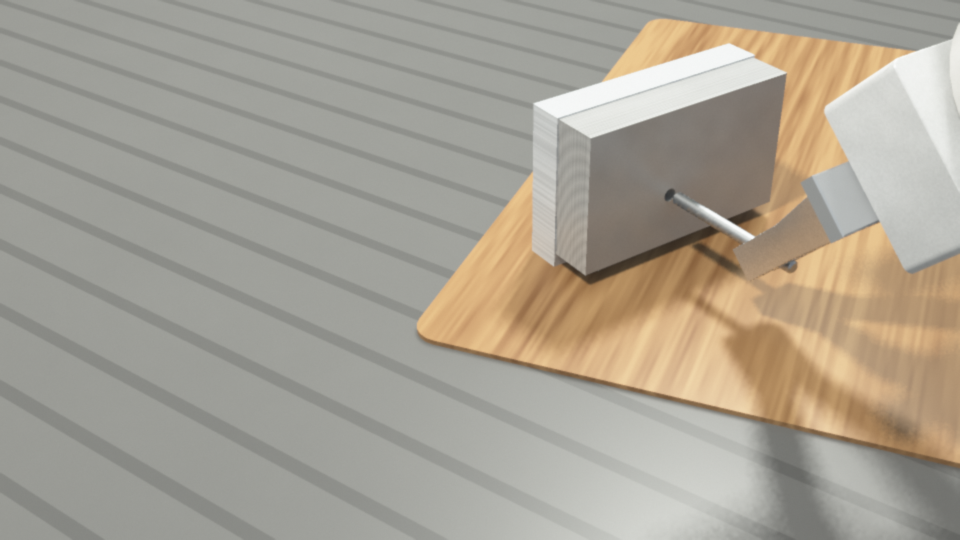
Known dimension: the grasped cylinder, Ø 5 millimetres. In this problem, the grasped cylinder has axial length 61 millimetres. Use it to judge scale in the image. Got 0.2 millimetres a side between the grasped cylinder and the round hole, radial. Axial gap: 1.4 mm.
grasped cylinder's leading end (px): [676, 197]
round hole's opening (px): [669, 195]
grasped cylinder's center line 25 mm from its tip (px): [722, 224]
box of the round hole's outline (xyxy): [664, 188, 675, 201]
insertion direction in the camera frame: [-0.56, -0.45, 0.70]
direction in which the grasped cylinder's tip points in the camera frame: [-0.56, -0.45, 0.70]
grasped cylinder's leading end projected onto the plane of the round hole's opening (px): [674, 195]
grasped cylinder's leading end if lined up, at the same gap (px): [672, 196]

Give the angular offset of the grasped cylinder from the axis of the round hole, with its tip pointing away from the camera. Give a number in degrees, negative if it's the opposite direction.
0

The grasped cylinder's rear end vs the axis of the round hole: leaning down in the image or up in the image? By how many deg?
0°

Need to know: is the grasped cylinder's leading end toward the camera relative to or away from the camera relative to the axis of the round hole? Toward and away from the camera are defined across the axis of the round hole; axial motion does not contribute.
away
